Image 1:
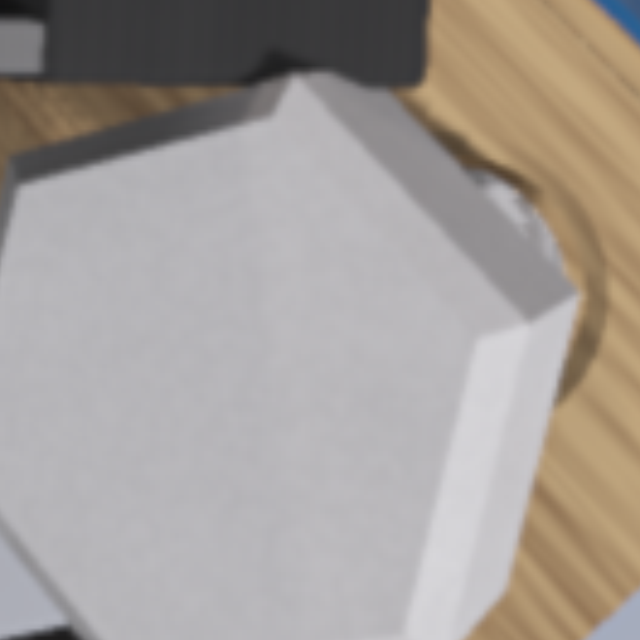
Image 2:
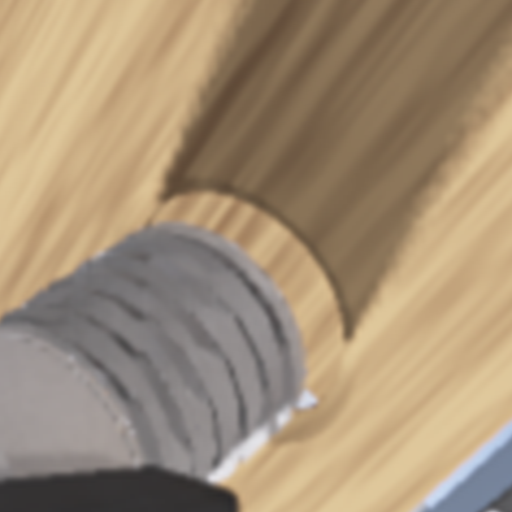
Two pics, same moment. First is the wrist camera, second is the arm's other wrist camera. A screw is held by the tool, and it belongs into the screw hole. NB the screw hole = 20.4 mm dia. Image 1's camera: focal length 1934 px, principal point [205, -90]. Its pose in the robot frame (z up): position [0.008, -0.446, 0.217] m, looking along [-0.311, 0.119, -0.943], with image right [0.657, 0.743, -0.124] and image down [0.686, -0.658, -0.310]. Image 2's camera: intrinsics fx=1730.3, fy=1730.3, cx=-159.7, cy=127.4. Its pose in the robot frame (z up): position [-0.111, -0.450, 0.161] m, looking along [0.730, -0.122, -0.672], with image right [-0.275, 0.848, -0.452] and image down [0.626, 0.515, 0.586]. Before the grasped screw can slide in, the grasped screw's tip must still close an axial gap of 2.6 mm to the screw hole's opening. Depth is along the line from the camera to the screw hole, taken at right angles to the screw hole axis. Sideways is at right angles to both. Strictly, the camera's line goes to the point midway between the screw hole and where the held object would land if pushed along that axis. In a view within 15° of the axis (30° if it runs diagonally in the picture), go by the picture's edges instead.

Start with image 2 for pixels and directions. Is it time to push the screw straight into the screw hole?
Yes. It's lined up and straight, so push it straight in.
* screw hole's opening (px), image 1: [454, 283]
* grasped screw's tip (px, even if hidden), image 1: [446, 287]
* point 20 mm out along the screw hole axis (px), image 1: [383, 315]
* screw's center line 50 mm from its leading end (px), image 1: [210, 395]
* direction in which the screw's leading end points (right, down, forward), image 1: [0.37, 0.06, 0.93]
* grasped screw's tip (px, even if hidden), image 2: [207, 326]
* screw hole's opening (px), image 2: [226, 312]
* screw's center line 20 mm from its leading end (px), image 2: [48, 444]
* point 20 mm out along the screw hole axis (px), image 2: [71, 428]
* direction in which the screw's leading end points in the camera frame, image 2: [0.72, -0.37, 0.59]
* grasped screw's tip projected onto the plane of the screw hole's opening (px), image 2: [226, 312]
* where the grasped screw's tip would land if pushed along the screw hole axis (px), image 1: [455, 283]
